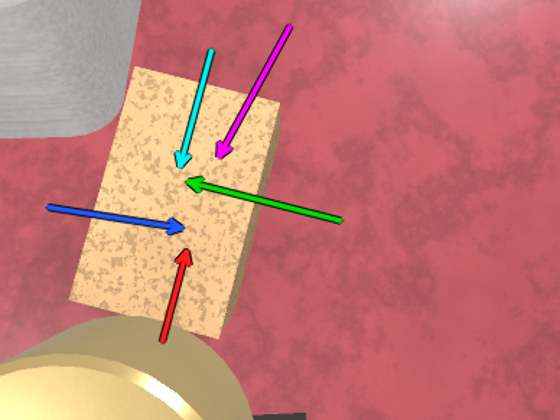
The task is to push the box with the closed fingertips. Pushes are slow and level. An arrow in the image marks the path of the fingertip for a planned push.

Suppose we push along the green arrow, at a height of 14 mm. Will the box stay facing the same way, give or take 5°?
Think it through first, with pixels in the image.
The push goes from [340, 220] to [189, 182].
In the image, it goes mostly left.
The center of mass is at [193, 203]. Projected to the push's height, it's at [201, 205].
The push's line passes above the center of mass.
Pushing left, above the center of mass, turns it counterclockwise.
Answer: No
